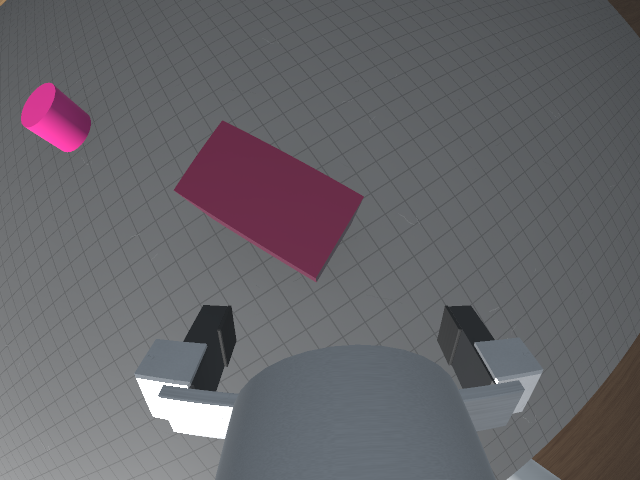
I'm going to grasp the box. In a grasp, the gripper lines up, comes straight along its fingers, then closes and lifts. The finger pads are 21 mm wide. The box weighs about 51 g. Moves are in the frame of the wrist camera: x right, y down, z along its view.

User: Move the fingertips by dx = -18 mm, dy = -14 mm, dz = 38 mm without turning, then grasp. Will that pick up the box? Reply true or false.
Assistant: false

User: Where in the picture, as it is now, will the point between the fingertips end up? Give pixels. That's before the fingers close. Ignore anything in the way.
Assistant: (303, 285)

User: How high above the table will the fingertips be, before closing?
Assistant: 14 mm
